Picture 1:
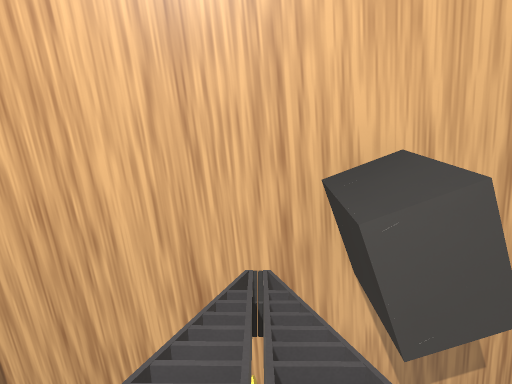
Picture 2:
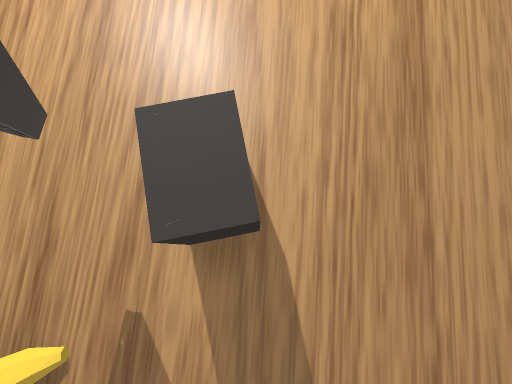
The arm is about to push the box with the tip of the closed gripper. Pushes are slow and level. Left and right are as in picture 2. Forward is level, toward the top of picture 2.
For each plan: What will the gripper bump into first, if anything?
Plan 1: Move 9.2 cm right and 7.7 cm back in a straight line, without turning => Nothing
